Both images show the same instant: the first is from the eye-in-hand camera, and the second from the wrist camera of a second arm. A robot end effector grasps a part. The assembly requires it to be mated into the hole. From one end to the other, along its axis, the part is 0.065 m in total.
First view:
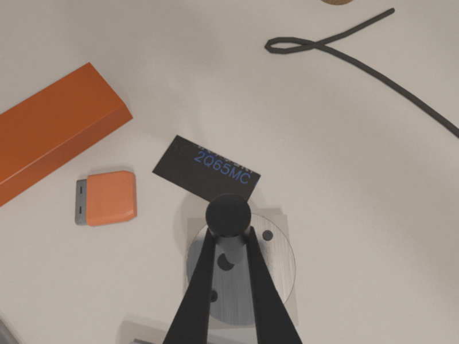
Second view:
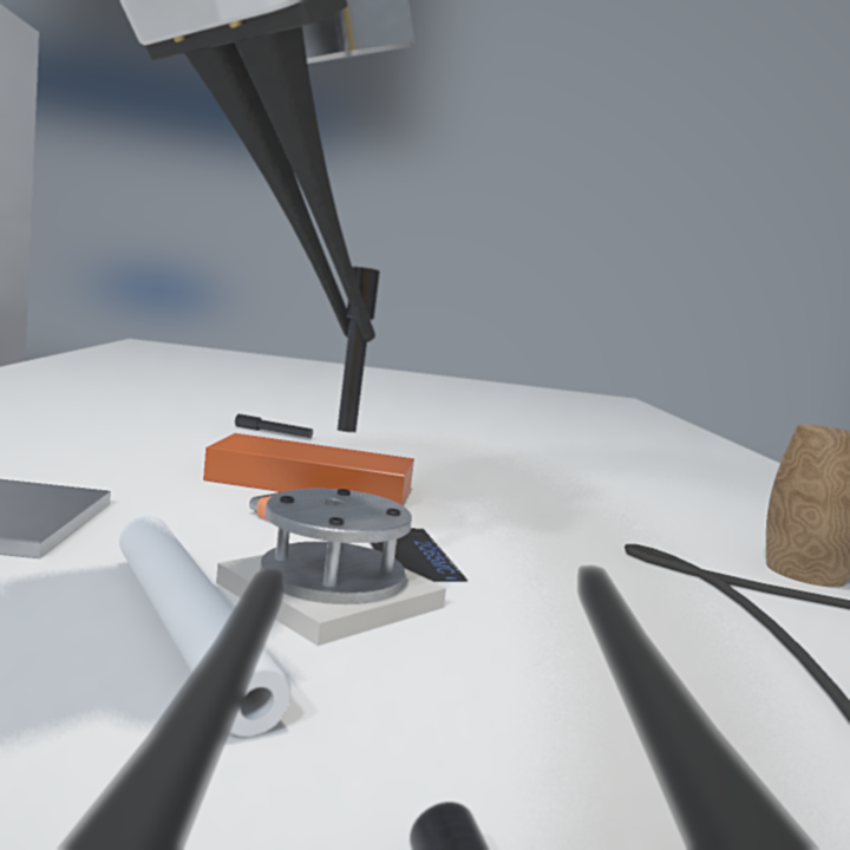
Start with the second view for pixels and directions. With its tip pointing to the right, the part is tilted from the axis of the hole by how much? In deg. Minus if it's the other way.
-1

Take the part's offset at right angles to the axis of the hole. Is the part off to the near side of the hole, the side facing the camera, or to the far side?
near

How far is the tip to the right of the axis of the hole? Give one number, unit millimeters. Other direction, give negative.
2.7

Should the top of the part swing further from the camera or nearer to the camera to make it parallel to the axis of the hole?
nearer

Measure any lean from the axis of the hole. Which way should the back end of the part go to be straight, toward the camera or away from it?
Toward the camera, by 3°.
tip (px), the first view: (234, 254)
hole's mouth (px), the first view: (226, 261)
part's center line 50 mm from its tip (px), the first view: (230, 228)
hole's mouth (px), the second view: (332, 502)
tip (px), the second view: (346, 431)
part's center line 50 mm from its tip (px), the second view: (361, 306)
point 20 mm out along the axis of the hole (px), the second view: (337, 454)
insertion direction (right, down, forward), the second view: [-0.12, 0.98, 0.17]
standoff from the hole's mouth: 30.8 mm
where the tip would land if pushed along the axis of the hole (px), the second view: (338, 504)
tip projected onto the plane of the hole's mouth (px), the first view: (234, 261)
